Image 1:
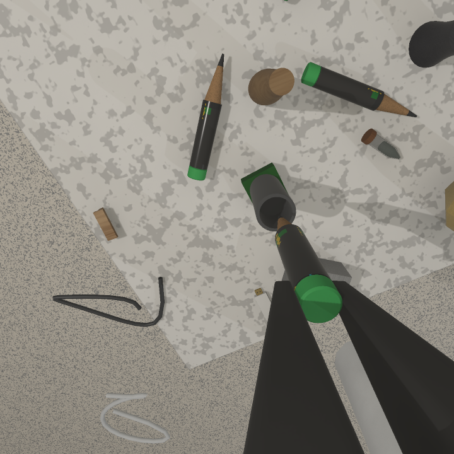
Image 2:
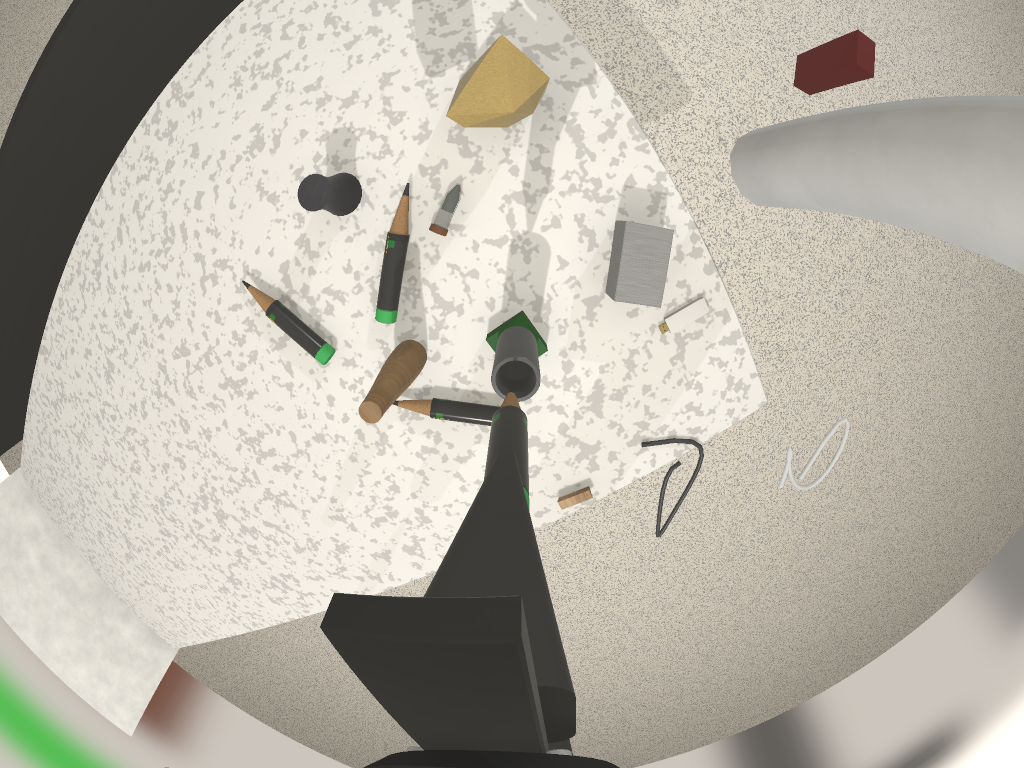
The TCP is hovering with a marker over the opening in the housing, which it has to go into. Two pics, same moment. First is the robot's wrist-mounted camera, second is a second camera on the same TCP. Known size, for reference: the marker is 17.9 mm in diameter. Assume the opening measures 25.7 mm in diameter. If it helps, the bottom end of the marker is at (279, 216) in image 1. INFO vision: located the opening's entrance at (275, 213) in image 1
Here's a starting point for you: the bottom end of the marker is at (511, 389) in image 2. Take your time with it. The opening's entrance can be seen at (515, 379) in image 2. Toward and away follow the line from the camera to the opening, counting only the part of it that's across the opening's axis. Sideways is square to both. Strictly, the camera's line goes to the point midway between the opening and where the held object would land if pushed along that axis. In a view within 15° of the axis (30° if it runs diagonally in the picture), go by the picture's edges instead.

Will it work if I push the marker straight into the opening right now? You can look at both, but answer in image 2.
Yes. It's lined up and straight, so push it straight in.
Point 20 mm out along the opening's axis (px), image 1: (279, 221)
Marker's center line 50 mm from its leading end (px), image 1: (292, 244)
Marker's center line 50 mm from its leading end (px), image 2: (509, 430)
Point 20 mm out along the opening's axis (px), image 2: (515, 393)
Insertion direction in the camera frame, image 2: [0.02, -0.39, 0.92]
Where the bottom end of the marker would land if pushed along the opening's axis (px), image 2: (512, 379)
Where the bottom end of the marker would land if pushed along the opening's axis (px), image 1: (276, 210)
